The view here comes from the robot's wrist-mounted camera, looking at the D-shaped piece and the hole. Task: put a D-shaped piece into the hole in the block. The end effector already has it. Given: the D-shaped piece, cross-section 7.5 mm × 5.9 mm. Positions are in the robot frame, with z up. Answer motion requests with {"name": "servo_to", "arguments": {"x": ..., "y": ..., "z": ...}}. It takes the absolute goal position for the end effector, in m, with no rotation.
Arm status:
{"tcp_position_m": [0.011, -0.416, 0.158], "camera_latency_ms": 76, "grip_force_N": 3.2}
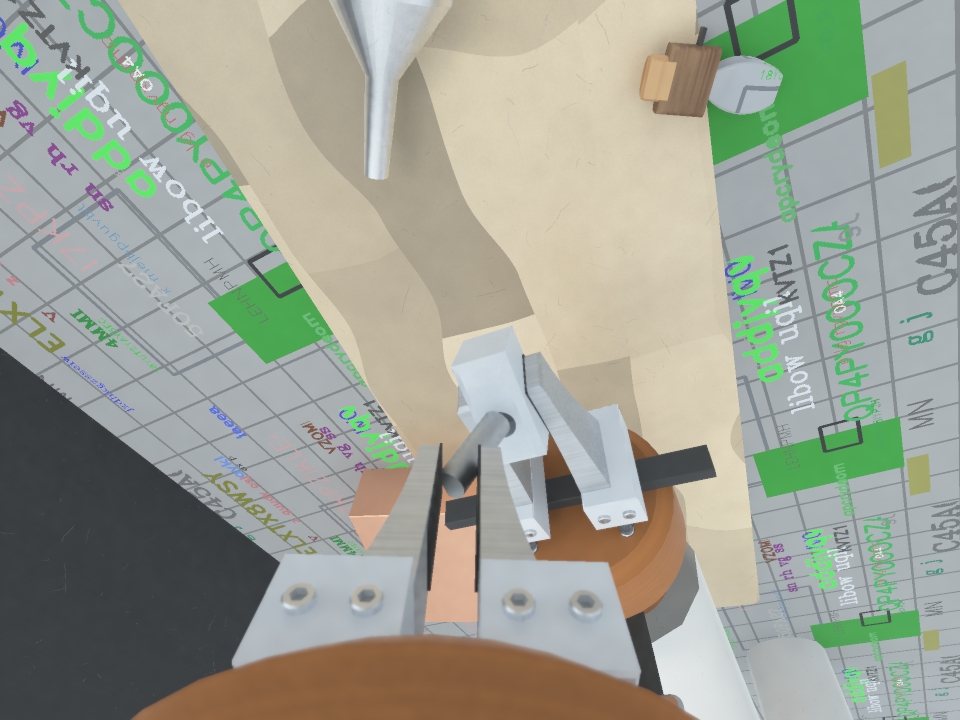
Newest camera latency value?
76 ms
